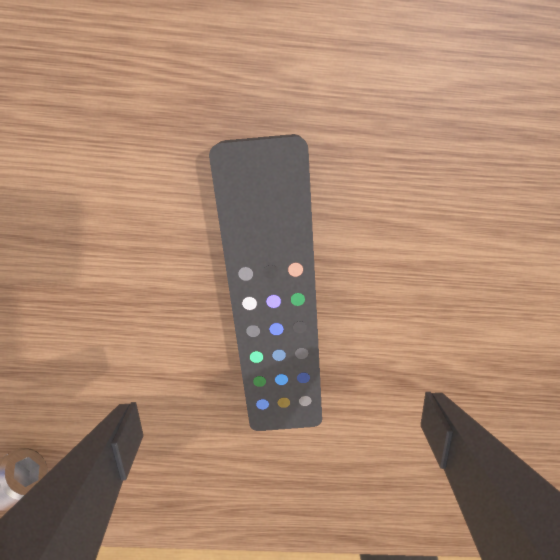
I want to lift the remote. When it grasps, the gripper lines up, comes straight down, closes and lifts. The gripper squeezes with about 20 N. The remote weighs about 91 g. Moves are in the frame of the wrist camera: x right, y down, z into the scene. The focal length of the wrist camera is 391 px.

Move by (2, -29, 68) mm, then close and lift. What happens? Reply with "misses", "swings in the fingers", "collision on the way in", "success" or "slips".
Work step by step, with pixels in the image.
Open fingertips: (189, 318) and (378, 311)
Their height above the table: 8 mm
Way in: clear.
The fingers overlap it by 9 mm from their tips.
Width at the pads: 43 mm
Once gripped, the pads press on it head-on.
Weight: about 91 g
Center of mass: (274, 300), 10 mm horizontally from the middle of where it's gripped
The pads can hold that.
Answer: success

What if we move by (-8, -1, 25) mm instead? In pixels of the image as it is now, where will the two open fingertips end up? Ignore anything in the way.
(142, 394) and (381, 385)

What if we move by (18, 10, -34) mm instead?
(160, 501) and (533, 487)

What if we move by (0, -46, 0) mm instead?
(140, 291) and (422, 281)

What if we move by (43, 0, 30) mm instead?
(264, 394) and (496, 385)

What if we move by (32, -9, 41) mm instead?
(241, 368) and (459, 361)

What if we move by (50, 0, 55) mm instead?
(280, 379) and (482, 372)
